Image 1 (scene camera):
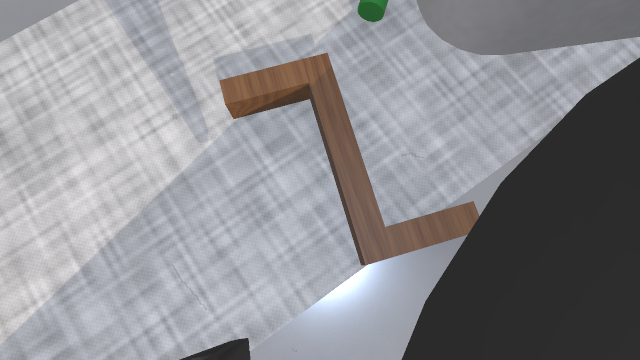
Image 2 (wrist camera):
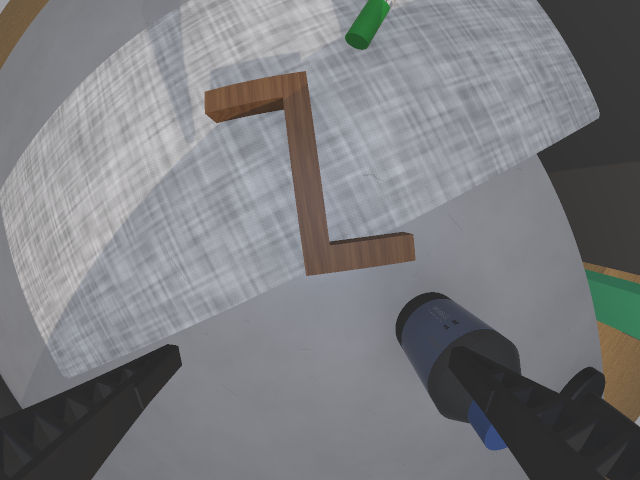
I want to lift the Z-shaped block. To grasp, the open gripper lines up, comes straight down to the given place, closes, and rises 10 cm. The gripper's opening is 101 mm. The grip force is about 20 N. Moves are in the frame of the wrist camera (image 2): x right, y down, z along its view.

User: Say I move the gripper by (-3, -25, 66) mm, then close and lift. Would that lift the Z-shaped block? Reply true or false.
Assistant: false
